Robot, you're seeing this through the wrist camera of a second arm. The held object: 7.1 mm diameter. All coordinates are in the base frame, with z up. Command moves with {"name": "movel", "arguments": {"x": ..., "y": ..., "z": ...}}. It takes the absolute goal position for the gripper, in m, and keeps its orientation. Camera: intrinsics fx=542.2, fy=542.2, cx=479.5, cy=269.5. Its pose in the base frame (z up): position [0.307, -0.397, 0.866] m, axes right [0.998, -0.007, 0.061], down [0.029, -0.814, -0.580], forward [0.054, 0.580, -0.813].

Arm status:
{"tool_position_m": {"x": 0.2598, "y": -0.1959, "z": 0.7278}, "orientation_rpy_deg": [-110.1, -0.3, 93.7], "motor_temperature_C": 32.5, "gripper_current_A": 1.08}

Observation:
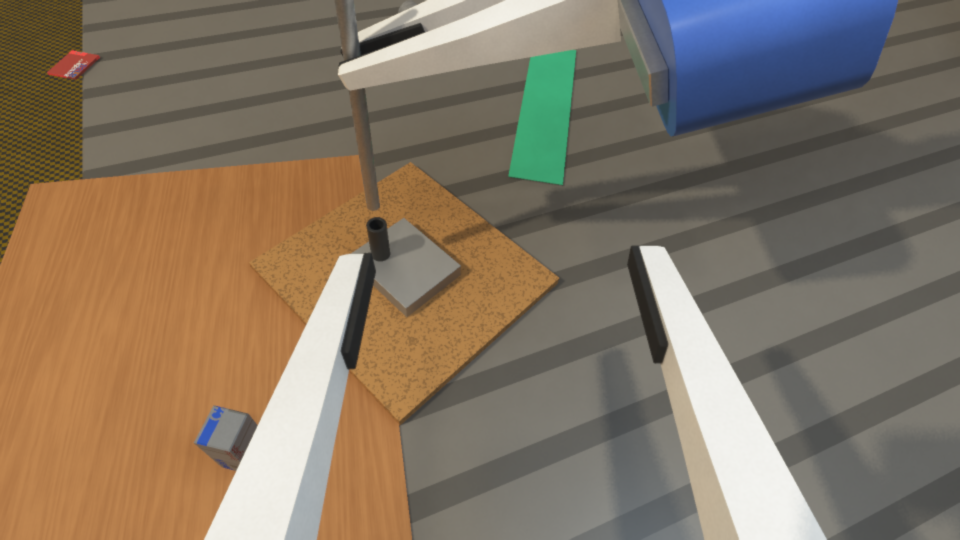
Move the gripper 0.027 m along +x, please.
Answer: {"name": "movel", "arguments": {"x": 0.2868, "y": -0.1959, "z": 0.7278}}
